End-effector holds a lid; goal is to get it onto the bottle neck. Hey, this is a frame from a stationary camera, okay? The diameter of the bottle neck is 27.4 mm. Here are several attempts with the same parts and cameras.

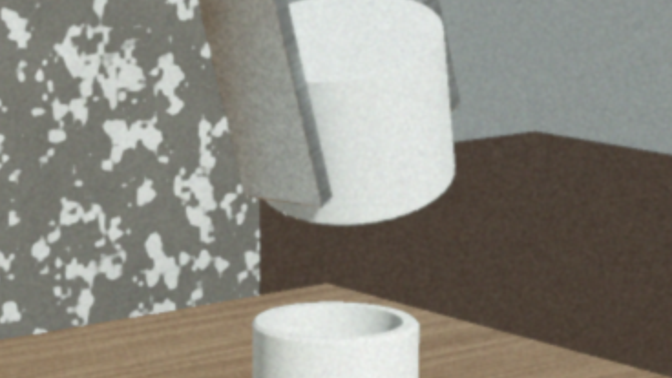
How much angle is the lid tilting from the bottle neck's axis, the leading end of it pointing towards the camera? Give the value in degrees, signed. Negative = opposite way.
-19
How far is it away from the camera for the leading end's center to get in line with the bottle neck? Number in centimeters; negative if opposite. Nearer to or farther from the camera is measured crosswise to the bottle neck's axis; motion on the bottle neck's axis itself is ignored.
-0.5

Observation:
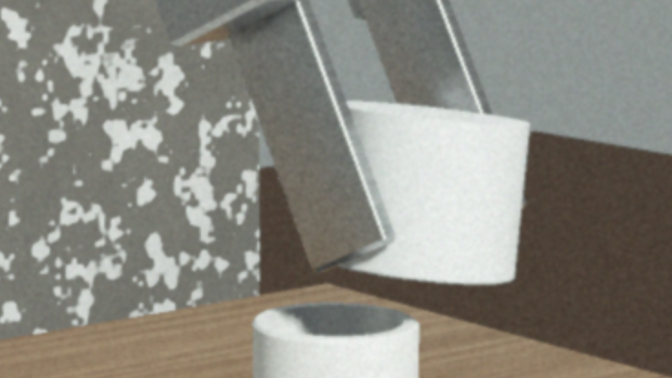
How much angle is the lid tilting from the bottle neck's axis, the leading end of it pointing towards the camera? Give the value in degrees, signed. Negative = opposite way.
5
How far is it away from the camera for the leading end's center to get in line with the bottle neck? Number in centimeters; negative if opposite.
-0.5
